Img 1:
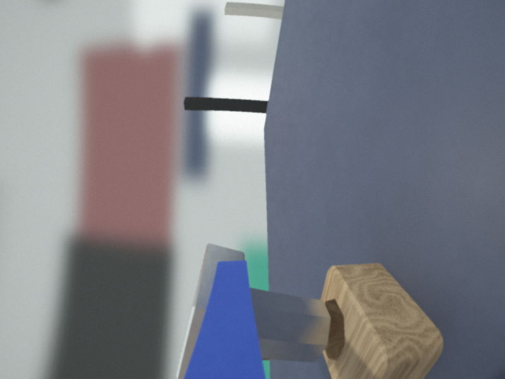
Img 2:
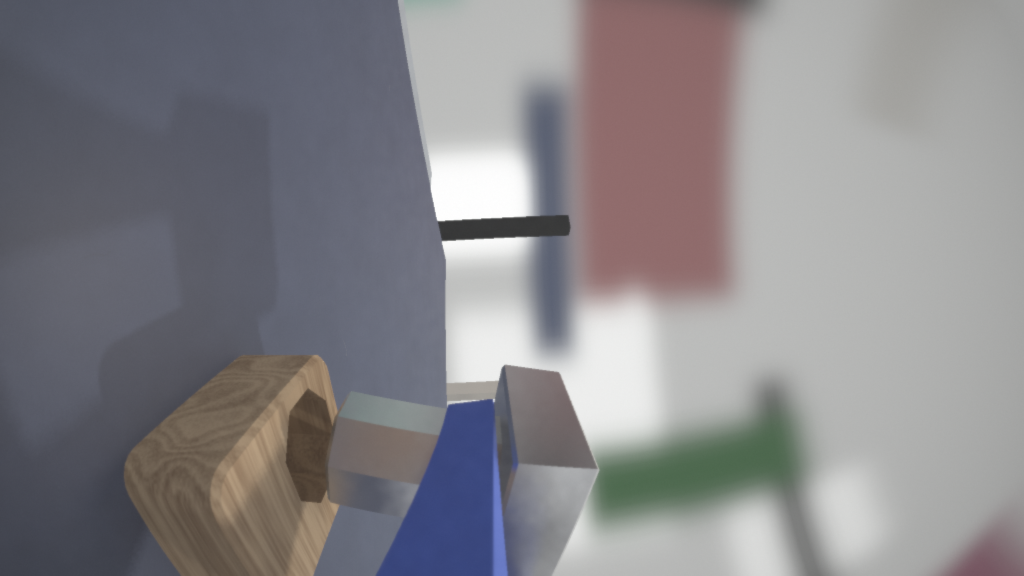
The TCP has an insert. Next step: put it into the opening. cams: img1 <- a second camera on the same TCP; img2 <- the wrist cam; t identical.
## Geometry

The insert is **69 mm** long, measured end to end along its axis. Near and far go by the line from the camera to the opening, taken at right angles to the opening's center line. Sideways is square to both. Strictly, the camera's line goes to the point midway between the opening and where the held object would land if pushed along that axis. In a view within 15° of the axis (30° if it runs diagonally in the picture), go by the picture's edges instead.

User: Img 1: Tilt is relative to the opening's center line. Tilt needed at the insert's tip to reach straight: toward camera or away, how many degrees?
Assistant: Toward, 9.5°

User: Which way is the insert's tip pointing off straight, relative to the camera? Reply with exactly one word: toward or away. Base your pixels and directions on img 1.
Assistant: away

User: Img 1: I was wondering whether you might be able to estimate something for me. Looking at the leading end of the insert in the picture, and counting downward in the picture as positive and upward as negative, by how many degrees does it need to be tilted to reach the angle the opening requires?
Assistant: -9.5°

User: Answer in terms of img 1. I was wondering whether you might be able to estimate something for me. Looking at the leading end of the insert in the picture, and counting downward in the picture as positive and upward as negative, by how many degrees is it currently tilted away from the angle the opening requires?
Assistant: +9.5°
